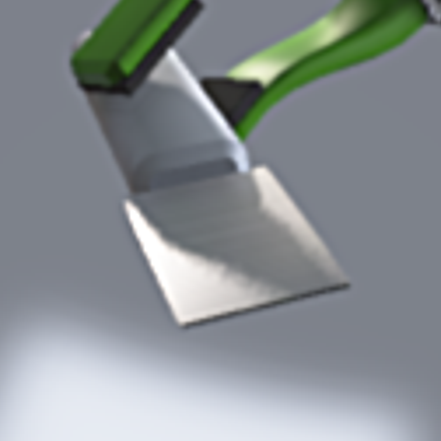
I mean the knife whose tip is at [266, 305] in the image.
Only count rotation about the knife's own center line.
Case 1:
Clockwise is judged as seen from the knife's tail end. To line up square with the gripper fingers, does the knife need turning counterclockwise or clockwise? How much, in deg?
31 degrees clockwise
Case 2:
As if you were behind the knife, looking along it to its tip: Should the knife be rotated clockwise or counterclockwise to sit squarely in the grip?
Clockwise
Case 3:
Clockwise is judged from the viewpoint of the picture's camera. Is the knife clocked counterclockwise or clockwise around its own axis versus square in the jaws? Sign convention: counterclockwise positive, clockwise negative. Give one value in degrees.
-31
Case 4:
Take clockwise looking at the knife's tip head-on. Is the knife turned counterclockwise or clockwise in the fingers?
Clockwise
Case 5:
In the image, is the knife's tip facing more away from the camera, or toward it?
Toward
